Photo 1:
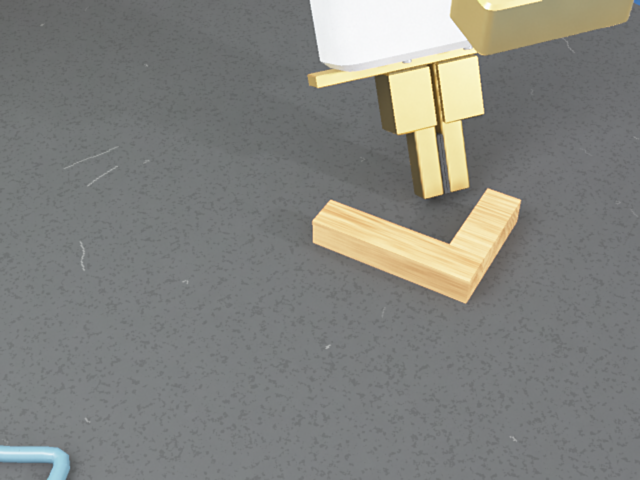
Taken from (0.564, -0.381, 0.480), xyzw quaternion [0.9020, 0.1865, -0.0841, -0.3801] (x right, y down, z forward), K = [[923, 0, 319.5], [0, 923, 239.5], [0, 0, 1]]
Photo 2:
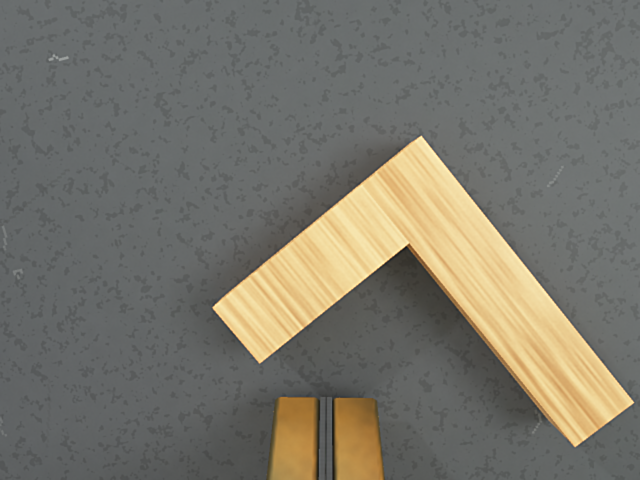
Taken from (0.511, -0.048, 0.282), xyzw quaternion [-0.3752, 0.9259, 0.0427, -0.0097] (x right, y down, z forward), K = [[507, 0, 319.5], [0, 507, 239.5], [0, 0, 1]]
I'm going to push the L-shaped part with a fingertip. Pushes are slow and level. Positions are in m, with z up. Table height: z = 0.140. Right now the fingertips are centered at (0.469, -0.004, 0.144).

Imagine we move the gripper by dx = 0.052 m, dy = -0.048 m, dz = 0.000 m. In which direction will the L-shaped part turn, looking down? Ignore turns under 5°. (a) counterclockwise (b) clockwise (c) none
b
